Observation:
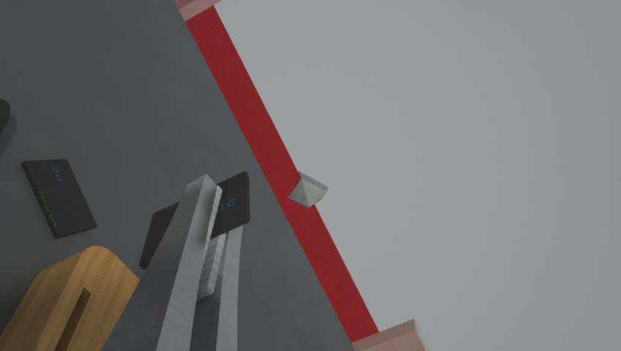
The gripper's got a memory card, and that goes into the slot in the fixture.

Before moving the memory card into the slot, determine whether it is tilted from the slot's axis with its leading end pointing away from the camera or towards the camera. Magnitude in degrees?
towards, 5.0 degrees
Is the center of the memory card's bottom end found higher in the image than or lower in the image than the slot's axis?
higher
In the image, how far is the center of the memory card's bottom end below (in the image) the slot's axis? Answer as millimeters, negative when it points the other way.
-12
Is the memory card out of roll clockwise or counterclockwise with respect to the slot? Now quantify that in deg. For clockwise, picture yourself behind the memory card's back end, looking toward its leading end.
0.0 degrees
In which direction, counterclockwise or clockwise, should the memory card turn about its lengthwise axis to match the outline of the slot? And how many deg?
0.0 degrees
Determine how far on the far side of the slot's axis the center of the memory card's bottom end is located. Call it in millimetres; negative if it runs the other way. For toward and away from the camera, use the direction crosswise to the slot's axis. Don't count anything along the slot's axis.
-5
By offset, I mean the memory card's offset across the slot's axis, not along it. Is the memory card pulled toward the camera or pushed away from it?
pulled
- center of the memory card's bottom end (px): (148, 239)
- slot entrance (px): (74, 320)
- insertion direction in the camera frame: [-0.89, 0.42, 0.20]
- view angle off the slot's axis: 49.5 degrees
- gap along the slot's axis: 37 mm
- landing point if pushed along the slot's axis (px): (46, 288)
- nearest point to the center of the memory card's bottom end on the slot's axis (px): (173, 274)
